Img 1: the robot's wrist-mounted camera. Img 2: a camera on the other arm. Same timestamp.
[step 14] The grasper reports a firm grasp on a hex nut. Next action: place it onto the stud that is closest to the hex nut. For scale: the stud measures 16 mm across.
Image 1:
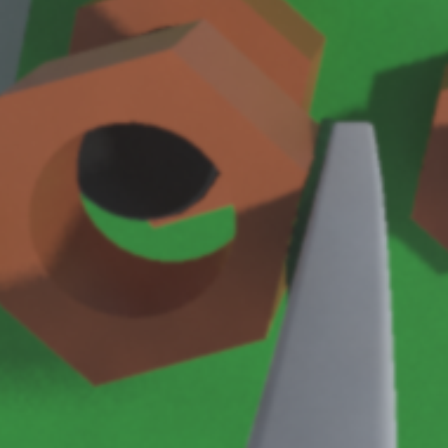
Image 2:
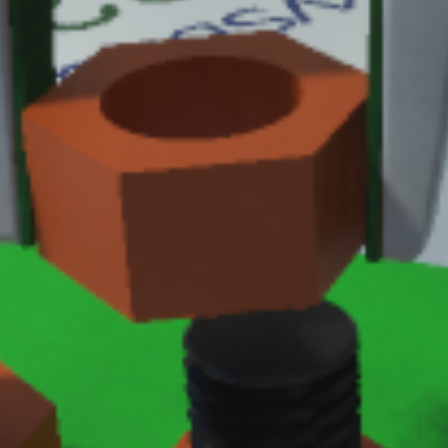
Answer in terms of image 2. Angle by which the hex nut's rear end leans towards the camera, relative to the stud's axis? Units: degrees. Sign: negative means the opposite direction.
0.0
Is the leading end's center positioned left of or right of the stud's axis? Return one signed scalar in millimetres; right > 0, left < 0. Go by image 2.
-4.6
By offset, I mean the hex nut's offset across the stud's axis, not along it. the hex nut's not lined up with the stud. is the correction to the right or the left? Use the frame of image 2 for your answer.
to the right
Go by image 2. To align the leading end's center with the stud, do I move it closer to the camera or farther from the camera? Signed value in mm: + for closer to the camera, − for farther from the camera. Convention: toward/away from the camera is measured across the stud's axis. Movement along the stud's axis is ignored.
1.0
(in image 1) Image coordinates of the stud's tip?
(140, 146)
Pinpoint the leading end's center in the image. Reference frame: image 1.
(169, 172)
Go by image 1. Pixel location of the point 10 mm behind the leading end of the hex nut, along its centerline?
(142, 207)
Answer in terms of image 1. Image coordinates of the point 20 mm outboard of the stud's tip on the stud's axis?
(82, 211)
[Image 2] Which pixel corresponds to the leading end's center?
(211, 241)
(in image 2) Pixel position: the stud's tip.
(270, 331)
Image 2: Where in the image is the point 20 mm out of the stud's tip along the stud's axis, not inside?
(259, 124)
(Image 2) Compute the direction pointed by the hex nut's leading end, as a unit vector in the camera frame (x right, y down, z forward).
[0.07, 0.85, 0.52]
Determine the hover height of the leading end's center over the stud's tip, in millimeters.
8.8 mm
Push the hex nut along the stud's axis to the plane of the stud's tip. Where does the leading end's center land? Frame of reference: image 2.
(217, 328)
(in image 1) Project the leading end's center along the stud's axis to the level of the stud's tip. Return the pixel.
(189, 146)
